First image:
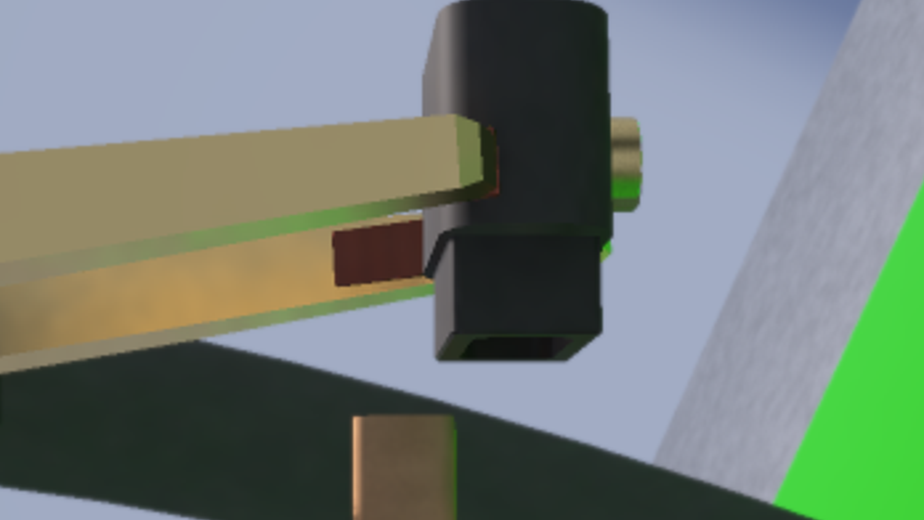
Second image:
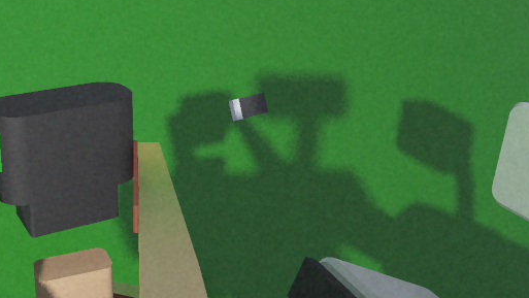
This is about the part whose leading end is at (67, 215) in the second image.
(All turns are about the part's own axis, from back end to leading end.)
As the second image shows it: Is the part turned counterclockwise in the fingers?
Yes

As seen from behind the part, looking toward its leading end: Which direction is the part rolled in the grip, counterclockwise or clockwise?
Counterclockwise

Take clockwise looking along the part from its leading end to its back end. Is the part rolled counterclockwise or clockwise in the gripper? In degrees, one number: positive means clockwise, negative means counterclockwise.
25
